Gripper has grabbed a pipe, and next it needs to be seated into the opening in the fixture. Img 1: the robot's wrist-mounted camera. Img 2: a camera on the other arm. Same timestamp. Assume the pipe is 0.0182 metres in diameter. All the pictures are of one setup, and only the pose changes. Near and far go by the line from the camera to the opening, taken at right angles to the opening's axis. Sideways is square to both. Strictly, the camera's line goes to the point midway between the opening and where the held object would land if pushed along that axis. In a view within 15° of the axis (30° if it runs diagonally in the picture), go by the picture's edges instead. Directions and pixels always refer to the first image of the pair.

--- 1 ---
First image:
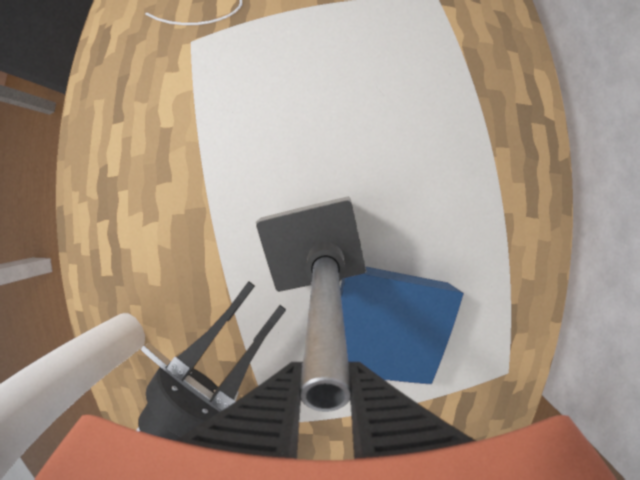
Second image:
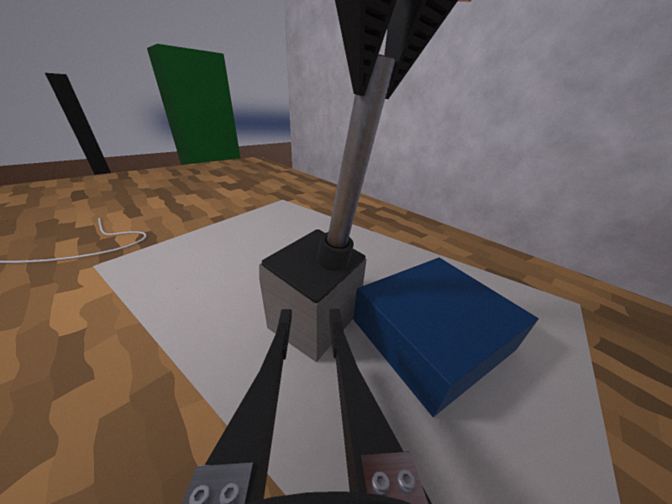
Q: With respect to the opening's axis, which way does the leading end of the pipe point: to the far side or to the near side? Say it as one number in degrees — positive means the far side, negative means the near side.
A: 0.0
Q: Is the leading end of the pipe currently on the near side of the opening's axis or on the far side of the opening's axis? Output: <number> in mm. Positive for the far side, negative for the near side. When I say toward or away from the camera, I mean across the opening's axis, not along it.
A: 0.0

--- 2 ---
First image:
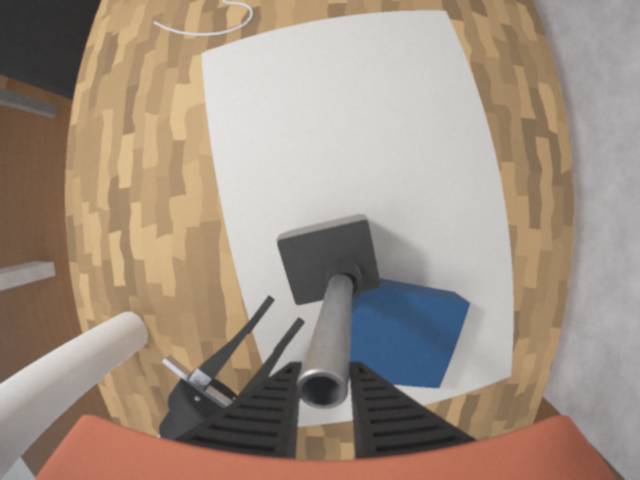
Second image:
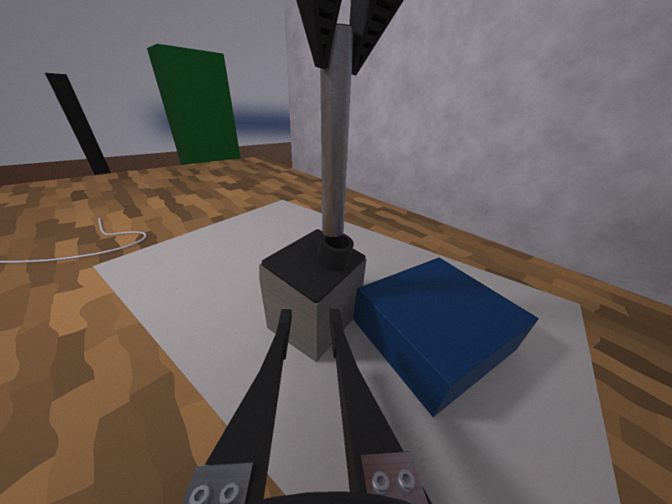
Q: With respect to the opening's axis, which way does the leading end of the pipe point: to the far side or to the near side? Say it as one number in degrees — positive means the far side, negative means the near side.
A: 7.8
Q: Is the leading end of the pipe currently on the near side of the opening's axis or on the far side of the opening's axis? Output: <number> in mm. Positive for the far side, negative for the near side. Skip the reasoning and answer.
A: -4.4

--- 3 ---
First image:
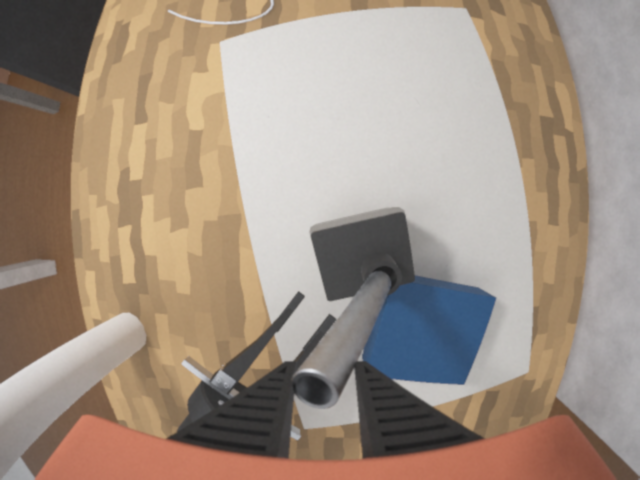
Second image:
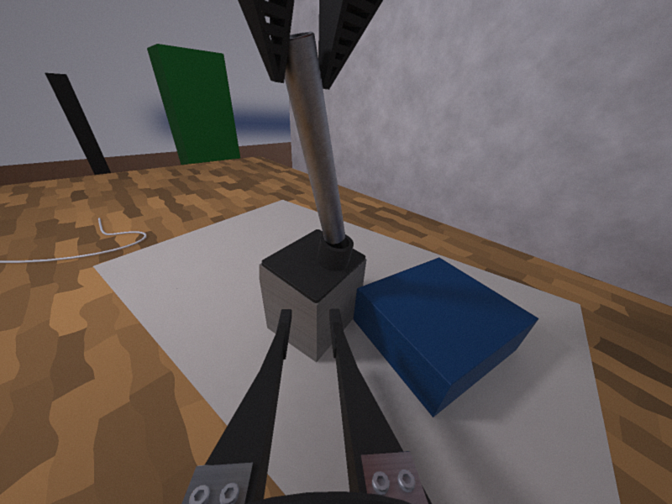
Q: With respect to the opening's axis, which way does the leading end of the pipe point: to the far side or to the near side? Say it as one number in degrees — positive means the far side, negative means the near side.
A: 13.6

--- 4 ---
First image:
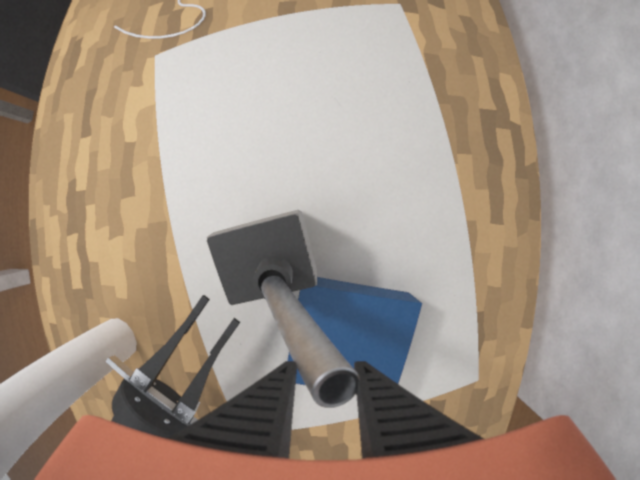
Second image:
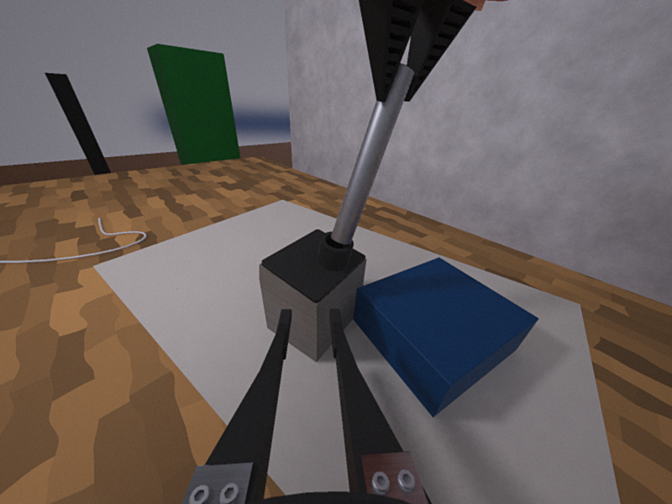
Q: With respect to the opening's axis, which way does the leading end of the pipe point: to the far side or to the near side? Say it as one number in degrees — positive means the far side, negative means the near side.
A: 9.9
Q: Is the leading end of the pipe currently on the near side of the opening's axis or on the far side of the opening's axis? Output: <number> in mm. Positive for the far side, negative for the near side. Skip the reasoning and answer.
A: 2.0

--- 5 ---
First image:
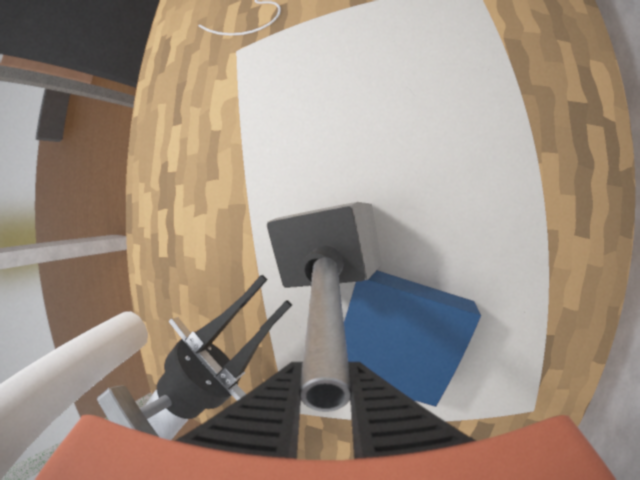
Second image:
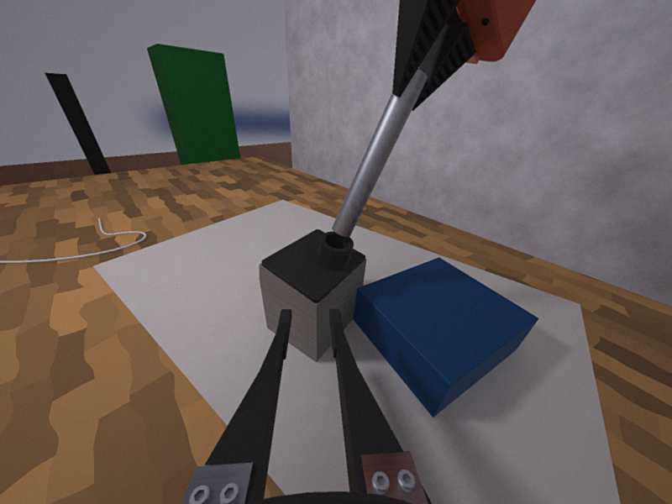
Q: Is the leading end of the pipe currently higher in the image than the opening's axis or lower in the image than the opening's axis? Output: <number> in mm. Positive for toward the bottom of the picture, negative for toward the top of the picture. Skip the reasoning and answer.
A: -5.0
